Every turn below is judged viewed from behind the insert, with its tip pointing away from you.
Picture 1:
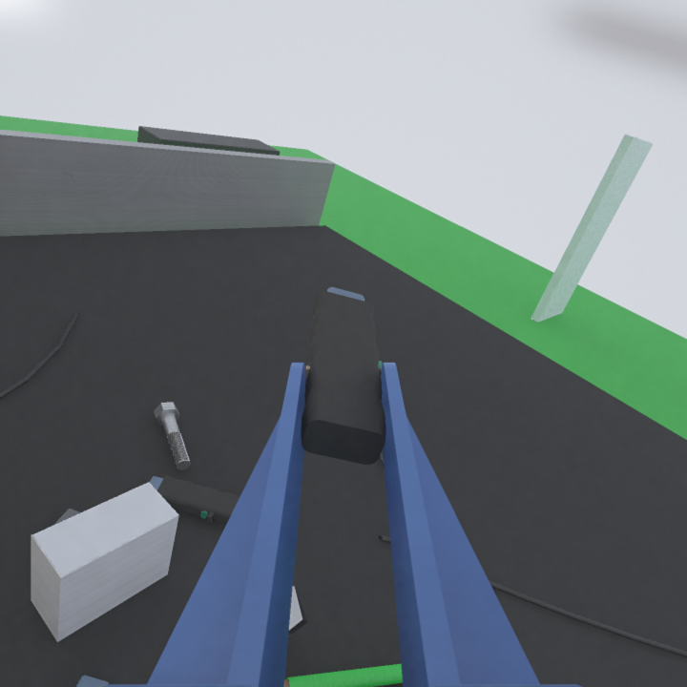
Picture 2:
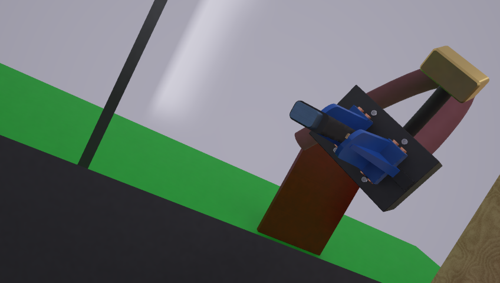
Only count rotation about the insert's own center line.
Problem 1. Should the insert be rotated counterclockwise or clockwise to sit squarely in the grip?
counterclockwise
